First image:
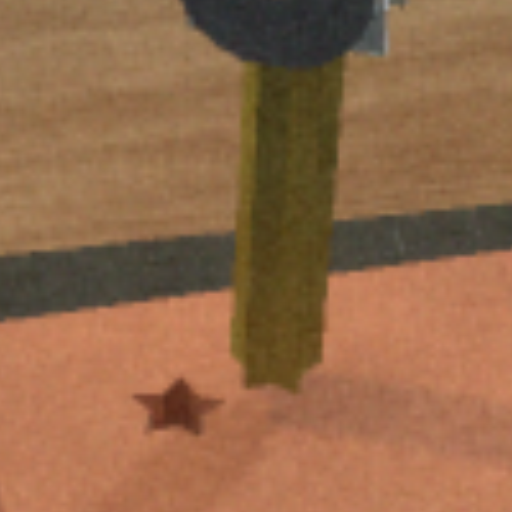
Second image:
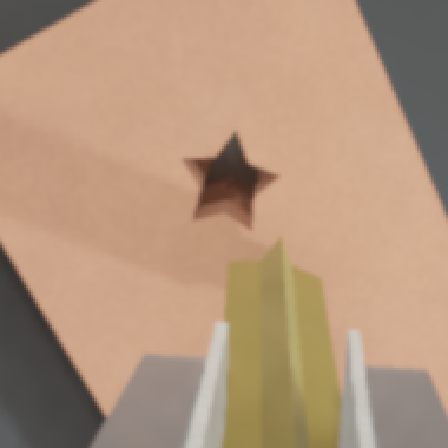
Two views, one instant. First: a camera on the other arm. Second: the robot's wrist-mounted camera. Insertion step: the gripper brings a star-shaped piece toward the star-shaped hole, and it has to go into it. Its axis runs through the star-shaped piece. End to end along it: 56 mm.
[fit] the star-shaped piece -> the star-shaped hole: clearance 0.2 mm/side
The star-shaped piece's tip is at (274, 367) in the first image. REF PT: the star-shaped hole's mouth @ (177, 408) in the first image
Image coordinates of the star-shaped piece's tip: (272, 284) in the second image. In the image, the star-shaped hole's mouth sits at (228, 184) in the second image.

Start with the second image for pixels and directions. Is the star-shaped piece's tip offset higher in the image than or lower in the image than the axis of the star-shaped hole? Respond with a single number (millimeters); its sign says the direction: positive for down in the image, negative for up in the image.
10
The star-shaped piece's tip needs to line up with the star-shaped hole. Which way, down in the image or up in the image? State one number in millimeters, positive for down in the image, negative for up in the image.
-10
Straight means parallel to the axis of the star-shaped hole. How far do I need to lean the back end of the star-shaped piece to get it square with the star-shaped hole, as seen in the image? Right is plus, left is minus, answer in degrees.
-2°
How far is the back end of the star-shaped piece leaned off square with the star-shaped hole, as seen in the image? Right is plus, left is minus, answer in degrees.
2°
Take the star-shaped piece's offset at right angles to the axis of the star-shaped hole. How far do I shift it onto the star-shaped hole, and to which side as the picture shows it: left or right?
5 mm to the left
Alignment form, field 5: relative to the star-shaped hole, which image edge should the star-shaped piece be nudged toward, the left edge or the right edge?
Left edge
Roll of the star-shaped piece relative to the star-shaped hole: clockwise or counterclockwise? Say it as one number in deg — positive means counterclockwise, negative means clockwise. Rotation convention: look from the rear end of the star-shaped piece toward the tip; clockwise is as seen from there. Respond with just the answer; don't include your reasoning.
-1
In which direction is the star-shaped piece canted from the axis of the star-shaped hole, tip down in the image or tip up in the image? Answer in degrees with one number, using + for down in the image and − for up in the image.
-1
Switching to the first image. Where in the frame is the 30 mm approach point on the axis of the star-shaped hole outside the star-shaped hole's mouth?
(176, 186)
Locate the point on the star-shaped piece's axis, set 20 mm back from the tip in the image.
(283, 218)
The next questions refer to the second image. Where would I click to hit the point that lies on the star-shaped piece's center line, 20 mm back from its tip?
(274, 346)
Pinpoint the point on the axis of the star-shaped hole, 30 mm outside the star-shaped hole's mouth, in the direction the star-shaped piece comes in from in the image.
(209, 250)
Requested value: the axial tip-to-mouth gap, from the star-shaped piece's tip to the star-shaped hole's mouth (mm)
4
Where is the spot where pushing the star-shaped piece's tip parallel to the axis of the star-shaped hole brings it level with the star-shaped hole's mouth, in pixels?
(273, 274)
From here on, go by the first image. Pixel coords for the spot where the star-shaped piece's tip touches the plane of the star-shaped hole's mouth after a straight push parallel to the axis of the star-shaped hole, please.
(273, 394)
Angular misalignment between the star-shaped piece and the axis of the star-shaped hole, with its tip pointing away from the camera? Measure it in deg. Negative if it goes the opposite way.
-1
